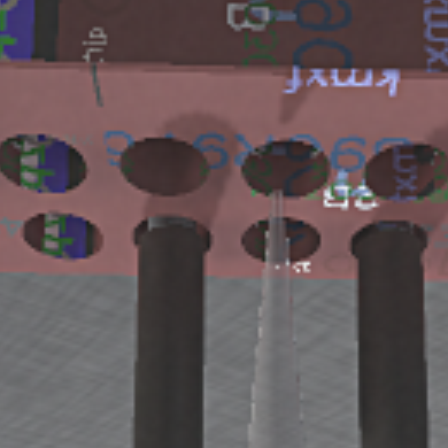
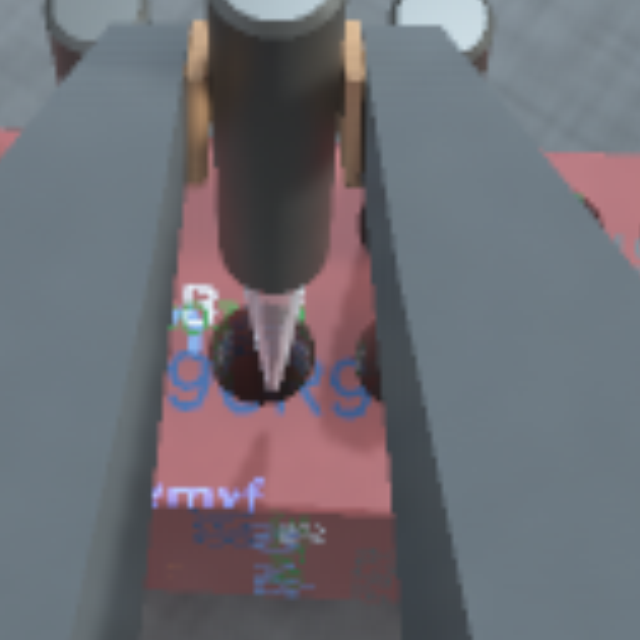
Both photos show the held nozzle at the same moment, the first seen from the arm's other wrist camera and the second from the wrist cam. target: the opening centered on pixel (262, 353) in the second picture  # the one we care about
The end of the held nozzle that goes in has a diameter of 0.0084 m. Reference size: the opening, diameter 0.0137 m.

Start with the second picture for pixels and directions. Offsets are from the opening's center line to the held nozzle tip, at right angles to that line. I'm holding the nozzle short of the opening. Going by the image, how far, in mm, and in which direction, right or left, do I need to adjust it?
1.4 mm, left
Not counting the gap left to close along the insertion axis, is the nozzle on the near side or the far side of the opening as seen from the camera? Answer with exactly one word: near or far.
near
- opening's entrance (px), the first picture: (286, 170)
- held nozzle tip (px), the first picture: (277, 193)
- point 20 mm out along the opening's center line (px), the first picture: (286, 289)
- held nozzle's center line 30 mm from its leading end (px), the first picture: (277, 387)
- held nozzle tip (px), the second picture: (273, 383)
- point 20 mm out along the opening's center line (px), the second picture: (261, 295)
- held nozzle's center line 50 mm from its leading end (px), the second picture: (274, 218)
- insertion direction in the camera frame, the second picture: [0.02, 0.47, 0.88]
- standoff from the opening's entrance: 8.9 mm
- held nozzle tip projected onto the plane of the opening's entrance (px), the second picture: (272, 406)
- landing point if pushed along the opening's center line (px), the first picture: (276, 139)
